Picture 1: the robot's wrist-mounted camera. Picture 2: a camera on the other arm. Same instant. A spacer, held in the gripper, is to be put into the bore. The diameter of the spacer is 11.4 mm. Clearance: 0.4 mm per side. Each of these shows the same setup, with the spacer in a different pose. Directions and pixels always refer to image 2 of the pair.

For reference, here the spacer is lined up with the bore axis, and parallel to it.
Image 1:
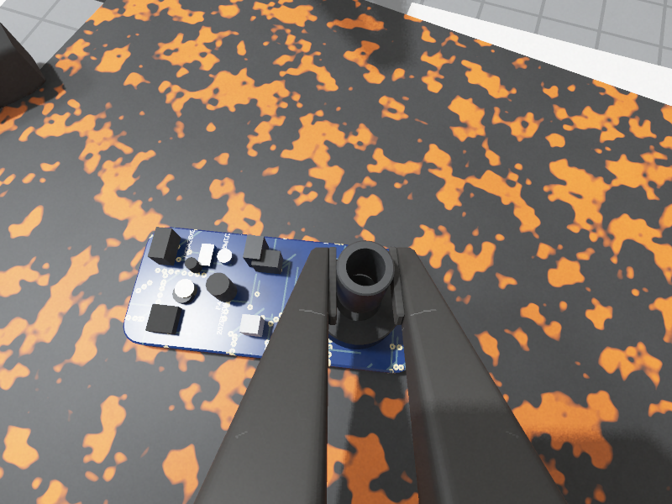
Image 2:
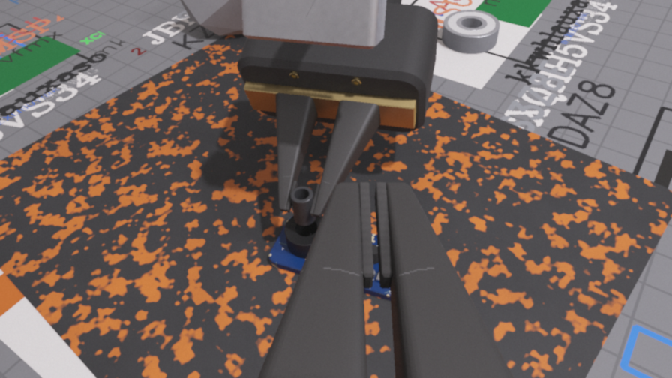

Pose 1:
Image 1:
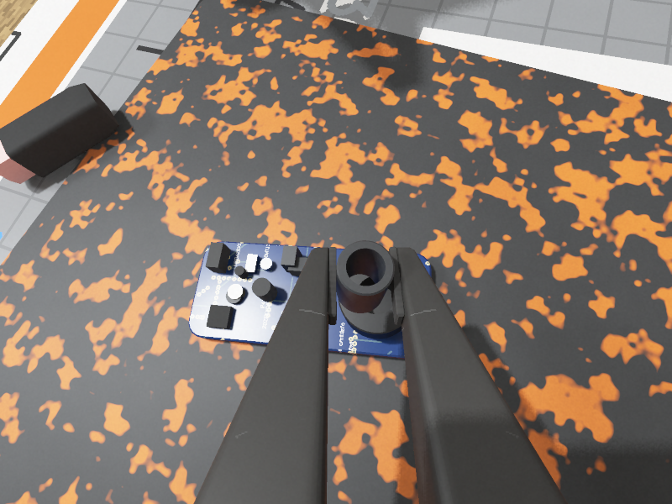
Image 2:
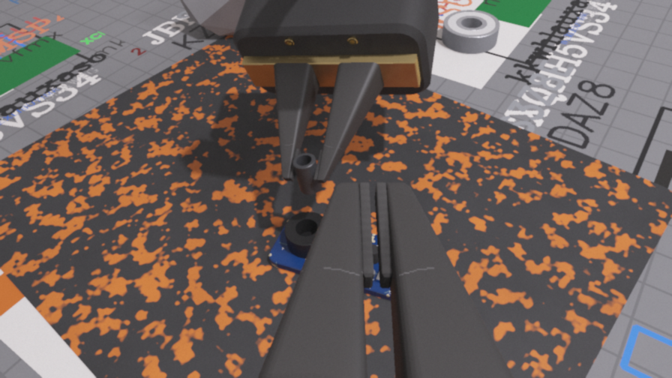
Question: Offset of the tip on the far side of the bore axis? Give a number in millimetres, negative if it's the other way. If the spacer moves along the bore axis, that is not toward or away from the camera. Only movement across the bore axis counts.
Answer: 3.5
